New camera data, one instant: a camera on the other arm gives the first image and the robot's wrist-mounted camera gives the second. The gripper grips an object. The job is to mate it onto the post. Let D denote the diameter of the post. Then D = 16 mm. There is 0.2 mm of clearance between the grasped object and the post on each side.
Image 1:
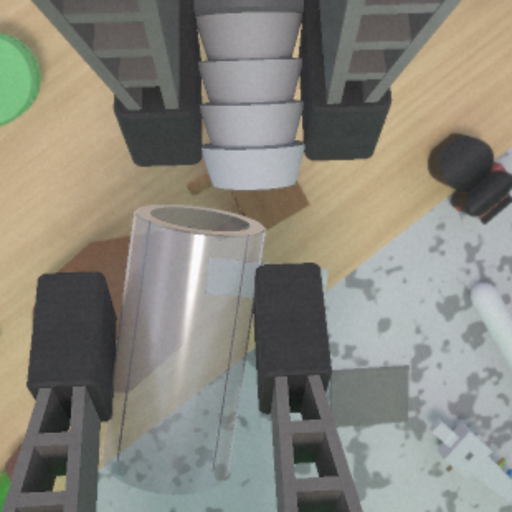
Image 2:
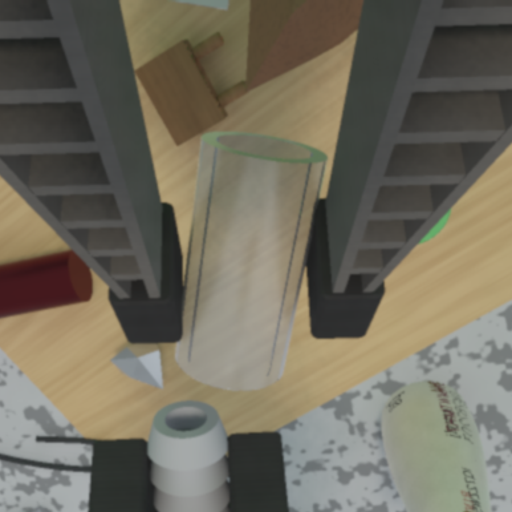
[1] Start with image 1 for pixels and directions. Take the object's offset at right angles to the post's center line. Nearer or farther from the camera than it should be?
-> farther
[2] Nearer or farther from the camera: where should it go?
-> nearer
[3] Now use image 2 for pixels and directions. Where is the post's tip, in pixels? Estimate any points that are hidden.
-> (185, 418)
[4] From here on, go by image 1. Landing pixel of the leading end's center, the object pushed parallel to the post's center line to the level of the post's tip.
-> (198, 177)
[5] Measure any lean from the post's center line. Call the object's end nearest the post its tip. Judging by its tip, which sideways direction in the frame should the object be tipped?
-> Left
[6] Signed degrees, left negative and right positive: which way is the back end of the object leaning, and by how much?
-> -10°
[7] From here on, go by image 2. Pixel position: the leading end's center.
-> (229, 362)
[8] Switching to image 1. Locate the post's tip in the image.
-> (254, 183)
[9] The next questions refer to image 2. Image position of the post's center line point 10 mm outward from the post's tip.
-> (182, 373)
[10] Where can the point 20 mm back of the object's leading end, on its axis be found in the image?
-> (245, 267)
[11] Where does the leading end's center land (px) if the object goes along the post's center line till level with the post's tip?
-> (230, 391)
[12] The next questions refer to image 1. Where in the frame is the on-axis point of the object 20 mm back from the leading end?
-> (183, 336)
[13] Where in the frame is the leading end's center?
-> (200, 218)
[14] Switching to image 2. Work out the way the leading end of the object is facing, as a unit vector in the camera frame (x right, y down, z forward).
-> [-0.15, 0.87, 0.46]
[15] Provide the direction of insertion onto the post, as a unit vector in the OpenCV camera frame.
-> [0.03, 0.87, 0.48]
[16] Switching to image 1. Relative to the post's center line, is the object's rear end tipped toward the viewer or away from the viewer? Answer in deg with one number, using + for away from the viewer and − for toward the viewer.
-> 1
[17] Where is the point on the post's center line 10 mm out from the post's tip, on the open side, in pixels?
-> (256, 248)
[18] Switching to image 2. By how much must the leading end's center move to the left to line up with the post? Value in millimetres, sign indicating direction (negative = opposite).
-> 9.0
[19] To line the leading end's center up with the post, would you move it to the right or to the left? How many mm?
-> Left, 9.0 mm
